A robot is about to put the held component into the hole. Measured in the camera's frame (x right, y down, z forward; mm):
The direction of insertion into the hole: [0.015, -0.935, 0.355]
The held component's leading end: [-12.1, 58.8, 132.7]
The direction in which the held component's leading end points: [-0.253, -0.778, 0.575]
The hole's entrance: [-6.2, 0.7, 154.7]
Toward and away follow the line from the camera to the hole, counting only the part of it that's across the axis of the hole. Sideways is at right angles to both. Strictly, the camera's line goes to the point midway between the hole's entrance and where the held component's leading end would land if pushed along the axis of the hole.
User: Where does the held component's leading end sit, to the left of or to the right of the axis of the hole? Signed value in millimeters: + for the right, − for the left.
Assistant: -5.0
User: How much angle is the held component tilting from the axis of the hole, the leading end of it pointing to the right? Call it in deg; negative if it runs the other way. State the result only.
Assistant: -14.5
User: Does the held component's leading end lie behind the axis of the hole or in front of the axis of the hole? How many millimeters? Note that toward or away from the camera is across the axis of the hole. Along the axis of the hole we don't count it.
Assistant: Behind, 0.4 mm
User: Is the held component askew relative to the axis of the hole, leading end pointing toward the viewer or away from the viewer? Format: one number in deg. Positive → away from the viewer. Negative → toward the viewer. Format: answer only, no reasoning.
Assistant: 16.7
